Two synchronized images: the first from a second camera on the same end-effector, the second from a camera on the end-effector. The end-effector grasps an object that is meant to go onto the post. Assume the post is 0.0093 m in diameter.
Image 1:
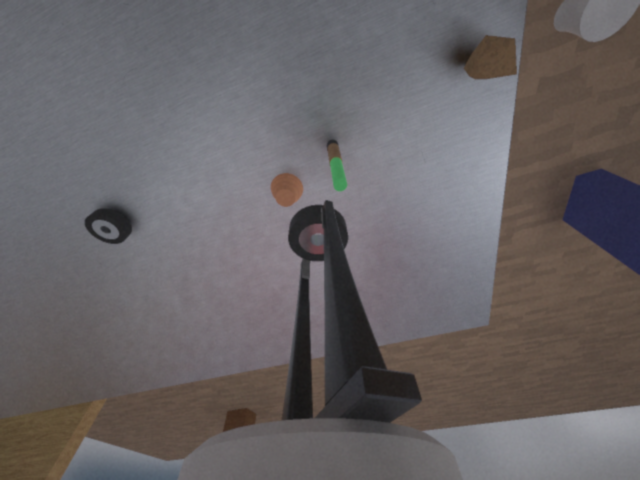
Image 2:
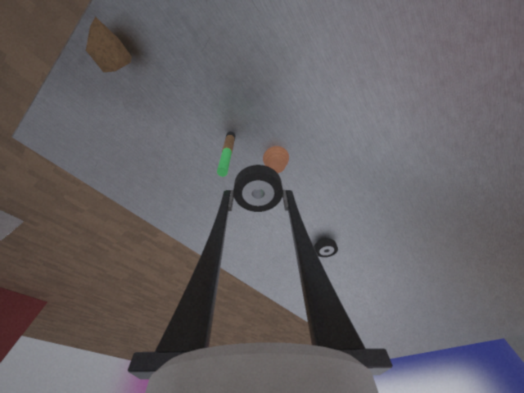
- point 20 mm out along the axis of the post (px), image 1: (343, 200)
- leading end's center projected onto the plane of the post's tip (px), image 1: (317, 220)
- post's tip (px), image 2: (222, 172)
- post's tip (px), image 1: (340, 185)
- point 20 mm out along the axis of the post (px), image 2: (219, 185)
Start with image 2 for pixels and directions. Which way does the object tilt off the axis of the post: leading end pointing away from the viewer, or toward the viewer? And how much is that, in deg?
0 degrees
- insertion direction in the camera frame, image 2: [-0.01, -0.62, 0.78]
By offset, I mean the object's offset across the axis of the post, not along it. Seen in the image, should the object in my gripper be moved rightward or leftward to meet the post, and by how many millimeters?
Leftward, 31.4 mm
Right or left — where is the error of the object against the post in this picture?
Right
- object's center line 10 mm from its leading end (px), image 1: (318, 237)
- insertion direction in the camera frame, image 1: [-0.01, -0.62, 0.78]
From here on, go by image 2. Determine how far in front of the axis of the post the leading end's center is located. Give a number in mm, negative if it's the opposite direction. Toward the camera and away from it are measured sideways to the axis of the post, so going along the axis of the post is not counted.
-1.5
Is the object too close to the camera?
No.
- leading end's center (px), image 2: (258, 184)
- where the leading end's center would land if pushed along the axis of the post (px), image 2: (257, 177)
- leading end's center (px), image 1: (317, 228)
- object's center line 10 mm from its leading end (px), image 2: (258, 192)
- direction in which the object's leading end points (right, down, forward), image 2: [-0.01, -0.62, 0.78]
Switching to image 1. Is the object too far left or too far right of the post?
left
